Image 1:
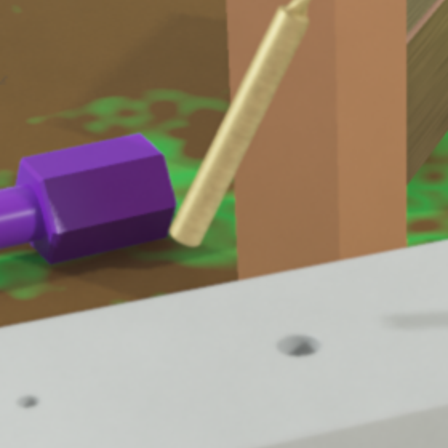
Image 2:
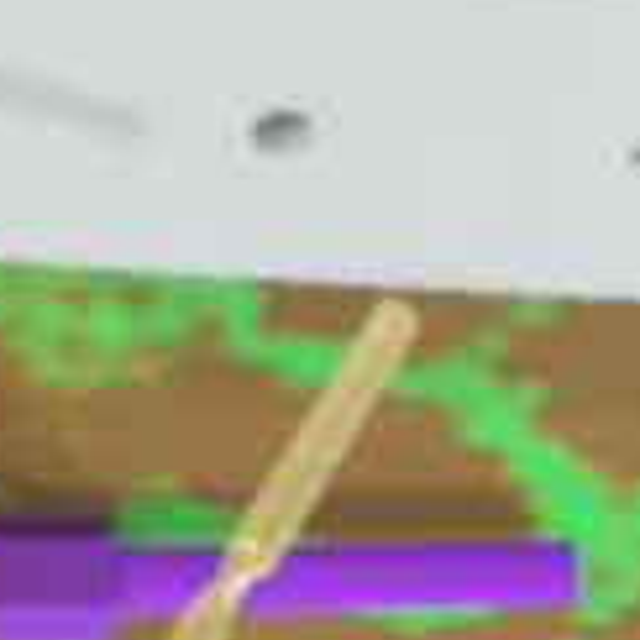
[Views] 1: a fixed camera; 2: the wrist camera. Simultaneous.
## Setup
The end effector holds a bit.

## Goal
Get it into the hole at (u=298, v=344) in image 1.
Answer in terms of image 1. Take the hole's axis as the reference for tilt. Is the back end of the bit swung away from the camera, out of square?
Yes
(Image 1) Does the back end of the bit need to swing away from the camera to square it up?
No
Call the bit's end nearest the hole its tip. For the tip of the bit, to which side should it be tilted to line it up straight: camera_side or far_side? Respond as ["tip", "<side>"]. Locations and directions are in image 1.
["tip", "far_side"]
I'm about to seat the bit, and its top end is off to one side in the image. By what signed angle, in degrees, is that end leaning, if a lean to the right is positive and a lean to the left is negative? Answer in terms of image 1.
27°
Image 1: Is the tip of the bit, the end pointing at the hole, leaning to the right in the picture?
No
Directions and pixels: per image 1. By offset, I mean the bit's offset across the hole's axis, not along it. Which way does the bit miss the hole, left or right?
left
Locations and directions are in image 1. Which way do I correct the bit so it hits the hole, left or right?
right
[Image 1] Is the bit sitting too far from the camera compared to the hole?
Yes
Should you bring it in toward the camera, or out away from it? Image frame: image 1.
In toward the camera
